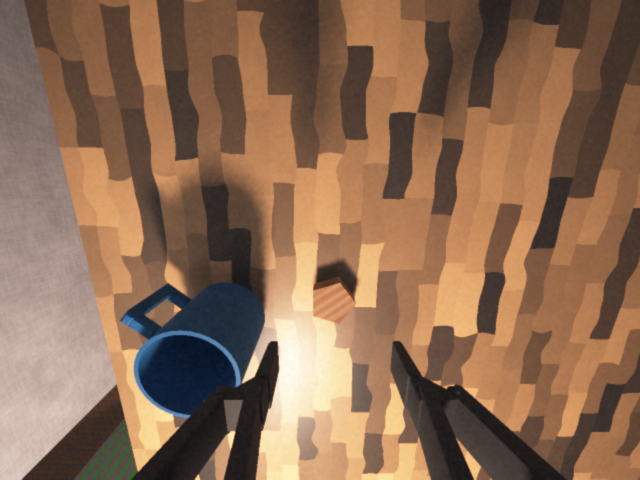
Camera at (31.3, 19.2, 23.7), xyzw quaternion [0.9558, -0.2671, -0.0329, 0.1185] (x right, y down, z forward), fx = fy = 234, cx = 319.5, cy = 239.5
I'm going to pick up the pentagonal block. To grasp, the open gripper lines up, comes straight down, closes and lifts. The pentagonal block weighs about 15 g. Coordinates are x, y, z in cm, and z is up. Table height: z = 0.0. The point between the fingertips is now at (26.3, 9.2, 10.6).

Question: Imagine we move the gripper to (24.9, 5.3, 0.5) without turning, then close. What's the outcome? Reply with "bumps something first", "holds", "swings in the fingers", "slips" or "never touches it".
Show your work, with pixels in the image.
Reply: Open fingertips: (302, 320) and (368, 320)
Their height above the table: 0.5 cm
Way in: clear.
The fingers overlap it by 1.2 cm from their tips.
They meet a corner or a slope.
That's too steep for friction to hold.
Answer: slips

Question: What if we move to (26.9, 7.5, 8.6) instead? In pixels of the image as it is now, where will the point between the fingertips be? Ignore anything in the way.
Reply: (351, 348)

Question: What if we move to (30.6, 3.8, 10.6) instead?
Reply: (427, 385)

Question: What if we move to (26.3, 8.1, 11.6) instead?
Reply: (344, 379)

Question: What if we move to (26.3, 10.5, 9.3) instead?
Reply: (324, 328)
